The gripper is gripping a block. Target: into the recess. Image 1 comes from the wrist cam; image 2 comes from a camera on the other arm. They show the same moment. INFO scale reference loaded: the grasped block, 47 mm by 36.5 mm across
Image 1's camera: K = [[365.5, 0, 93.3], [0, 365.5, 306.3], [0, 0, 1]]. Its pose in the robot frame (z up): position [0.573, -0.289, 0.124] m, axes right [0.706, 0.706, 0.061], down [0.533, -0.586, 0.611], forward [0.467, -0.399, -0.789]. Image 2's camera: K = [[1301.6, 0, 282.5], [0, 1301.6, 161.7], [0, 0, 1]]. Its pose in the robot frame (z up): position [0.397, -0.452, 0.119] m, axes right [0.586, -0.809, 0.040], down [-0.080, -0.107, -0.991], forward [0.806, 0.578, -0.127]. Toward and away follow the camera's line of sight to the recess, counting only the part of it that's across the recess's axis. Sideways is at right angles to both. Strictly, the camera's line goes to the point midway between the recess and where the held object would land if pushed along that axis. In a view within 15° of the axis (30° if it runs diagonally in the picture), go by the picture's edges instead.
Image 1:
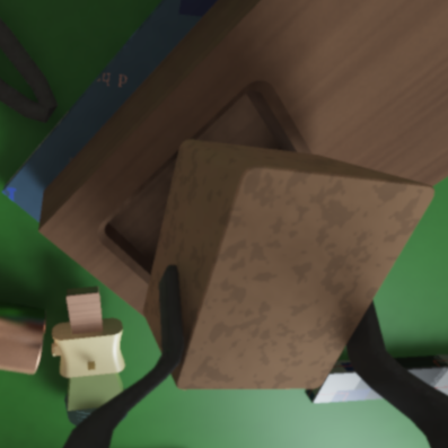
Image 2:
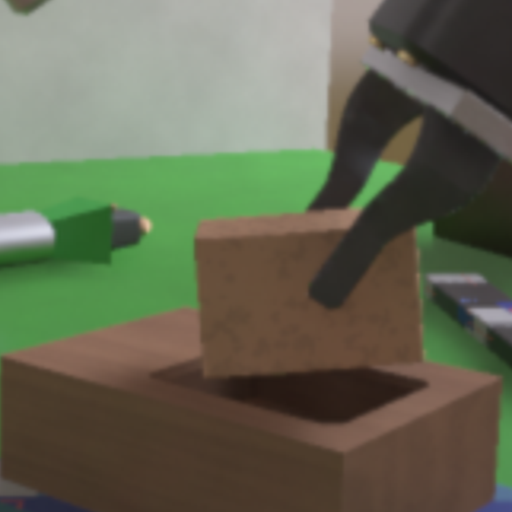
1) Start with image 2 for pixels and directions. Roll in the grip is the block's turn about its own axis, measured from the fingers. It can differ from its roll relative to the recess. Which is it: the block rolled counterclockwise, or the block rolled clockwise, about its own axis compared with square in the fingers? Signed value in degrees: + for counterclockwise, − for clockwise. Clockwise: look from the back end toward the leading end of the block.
-4.8
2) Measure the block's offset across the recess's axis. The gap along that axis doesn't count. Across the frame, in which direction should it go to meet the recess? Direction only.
left
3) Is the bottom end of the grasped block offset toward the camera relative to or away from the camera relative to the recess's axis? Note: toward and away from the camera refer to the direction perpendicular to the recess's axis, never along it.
Away
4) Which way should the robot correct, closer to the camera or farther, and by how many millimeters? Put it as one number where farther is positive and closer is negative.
-2.9 mm
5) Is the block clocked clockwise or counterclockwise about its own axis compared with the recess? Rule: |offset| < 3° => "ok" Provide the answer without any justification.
Counterclockwise
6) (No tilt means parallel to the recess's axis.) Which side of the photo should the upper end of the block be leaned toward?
The right.
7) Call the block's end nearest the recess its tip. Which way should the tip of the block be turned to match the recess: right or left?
Left
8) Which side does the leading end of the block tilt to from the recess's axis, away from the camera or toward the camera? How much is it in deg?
Toward, 3.0°
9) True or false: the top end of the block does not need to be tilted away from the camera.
True
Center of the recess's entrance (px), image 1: (214, 217)
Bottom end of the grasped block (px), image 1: (224, 243)
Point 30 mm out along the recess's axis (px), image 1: (262, 279)
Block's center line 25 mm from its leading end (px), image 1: (277, 289)
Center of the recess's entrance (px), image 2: (289, 379)
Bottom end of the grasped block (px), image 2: (310, 352)
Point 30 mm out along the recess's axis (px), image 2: (295, 247)
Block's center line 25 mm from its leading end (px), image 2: (303, 242)
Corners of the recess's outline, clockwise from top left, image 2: (153, 375), (254, 343), (425, 383), (332, 423)
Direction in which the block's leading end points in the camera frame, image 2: [0.07, 0.99, 0.07]
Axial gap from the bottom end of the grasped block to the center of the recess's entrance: 0.0056 m
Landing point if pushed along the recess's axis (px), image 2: (309, 376)
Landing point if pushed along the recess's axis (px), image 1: (217, 233)
